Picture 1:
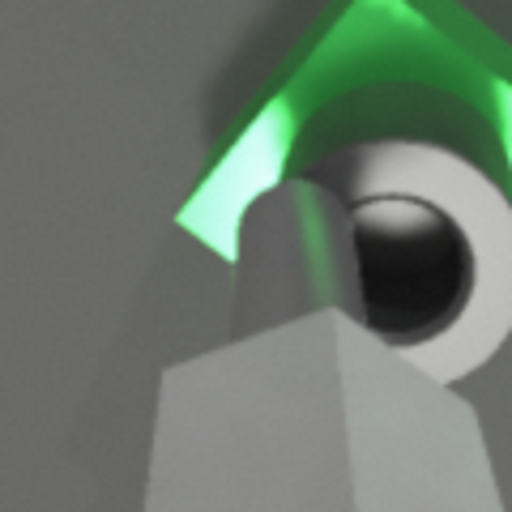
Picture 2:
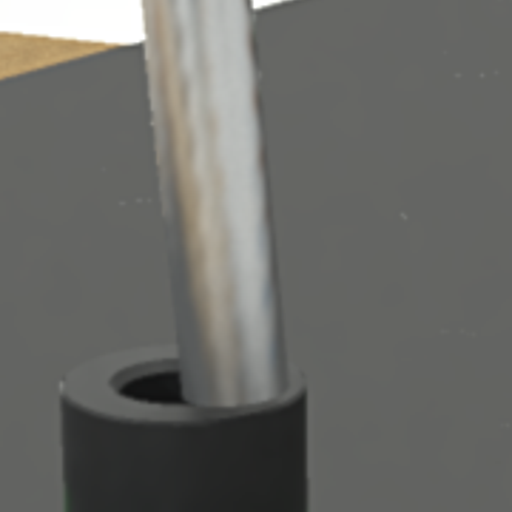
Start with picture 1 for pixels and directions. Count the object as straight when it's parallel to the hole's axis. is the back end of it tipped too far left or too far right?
right
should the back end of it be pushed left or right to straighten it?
left
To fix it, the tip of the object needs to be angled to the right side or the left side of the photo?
It needs to be angled to the right side.
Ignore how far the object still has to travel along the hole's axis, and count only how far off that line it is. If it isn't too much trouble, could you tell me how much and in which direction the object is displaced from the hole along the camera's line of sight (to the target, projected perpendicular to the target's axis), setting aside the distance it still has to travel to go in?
3 mm toward the camera
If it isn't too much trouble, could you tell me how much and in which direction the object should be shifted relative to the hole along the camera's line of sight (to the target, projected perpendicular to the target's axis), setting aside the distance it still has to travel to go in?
3 mm away from the camera
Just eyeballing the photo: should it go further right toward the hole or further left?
It should go further right.
